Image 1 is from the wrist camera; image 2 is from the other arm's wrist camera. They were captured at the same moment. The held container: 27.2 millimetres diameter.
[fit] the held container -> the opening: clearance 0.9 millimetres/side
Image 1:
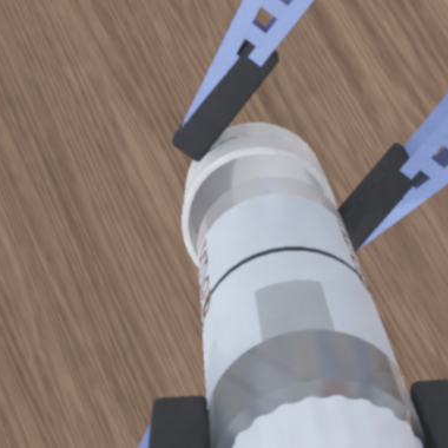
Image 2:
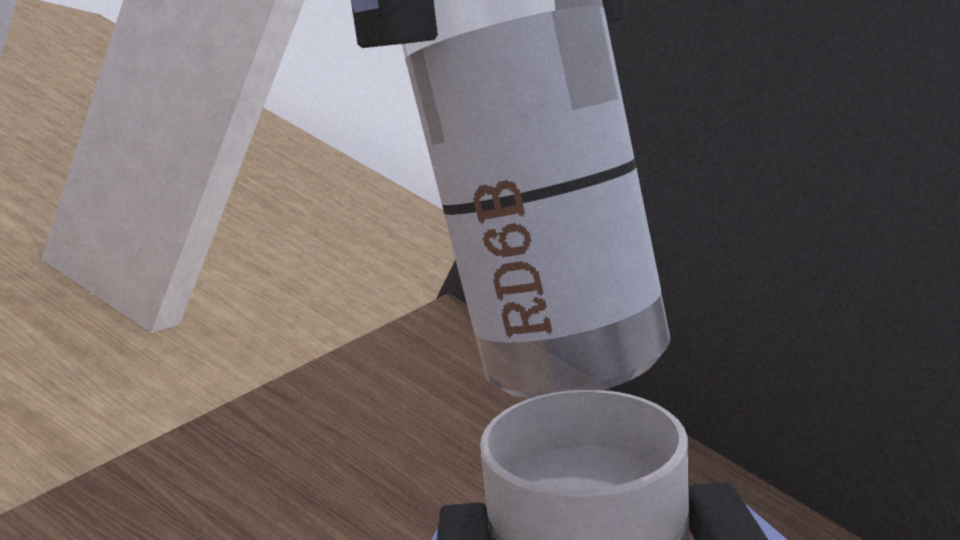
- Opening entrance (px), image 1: (260, 223)
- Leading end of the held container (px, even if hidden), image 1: (269, 237)
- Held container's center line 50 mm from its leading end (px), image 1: (310, 425)
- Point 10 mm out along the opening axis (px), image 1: (262, 241)
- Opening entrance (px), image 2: (581, 434)
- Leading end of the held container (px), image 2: (578, 365)
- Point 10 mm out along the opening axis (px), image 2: (577, 375)
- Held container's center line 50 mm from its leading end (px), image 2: (499, 18)
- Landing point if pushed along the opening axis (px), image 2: (583, 441)
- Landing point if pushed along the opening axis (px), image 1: (266, 215)
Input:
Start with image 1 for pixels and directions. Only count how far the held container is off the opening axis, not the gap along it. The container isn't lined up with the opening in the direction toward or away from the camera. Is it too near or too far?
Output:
Too near
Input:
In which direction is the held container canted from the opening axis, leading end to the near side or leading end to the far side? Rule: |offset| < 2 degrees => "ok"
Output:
Near side
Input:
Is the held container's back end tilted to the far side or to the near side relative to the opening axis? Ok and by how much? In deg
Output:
Far side, 10 degrees
